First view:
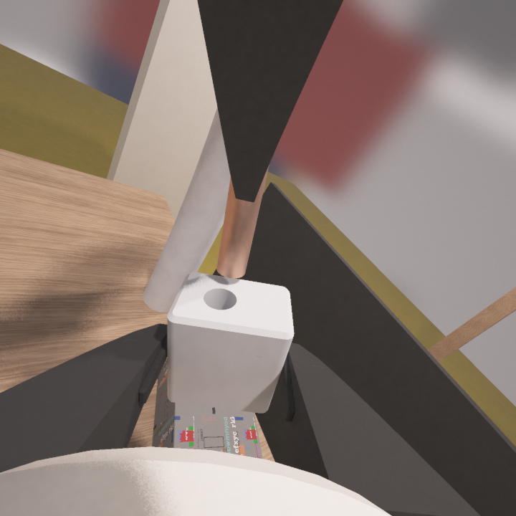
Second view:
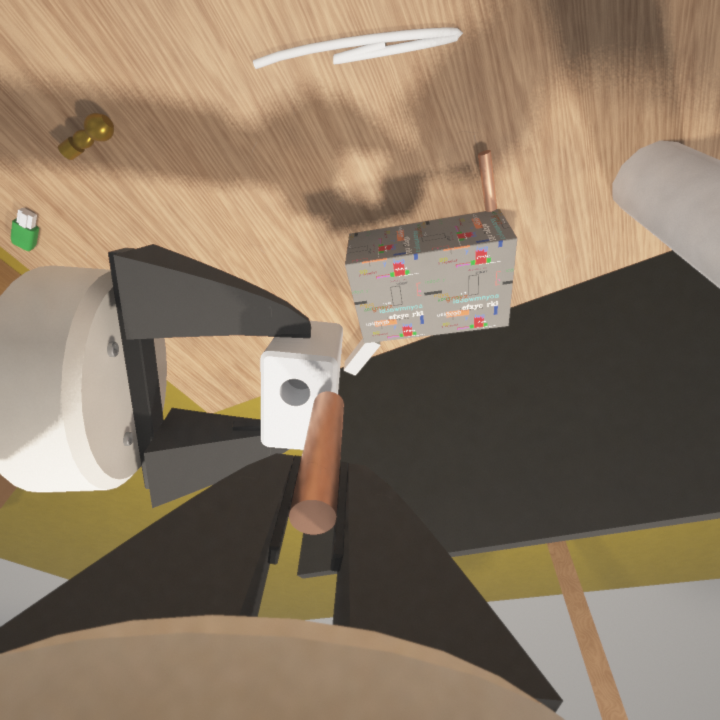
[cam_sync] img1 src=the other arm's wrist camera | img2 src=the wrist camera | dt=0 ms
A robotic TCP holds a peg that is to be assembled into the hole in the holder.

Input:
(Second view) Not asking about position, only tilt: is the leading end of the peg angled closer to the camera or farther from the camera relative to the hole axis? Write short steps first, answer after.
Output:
Leading end at (328, 404)
30 mm back along its center line: (320, 461)
If it were straight, that would be at (319, 458)
The difference has a component of 2.7 px farther from the camera
At about 3.07 px/mm, that's 2.7 / 3.07 = 0.9 mm
Its tail end leans asin(0.9 / 30) = 2° that way, so its leading end points closer to the camera
So: closer
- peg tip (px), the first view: (231, 269)
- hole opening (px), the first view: (220, 298)
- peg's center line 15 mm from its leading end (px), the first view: (238, 232)
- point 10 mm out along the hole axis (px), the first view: (223, 273)
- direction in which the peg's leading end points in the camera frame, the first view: [-0.22, 0.84, 0.50]
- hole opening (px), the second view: (294, 392)
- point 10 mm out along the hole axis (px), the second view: (289, 406)
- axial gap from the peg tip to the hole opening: 3.8 mm
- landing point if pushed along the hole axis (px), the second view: (329, 399)
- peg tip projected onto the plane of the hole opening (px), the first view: (229, 278)
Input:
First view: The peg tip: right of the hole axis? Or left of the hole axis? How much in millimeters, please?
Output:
2.3 mm right
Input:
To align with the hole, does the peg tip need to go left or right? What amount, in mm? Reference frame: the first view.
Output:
2.3 mm left
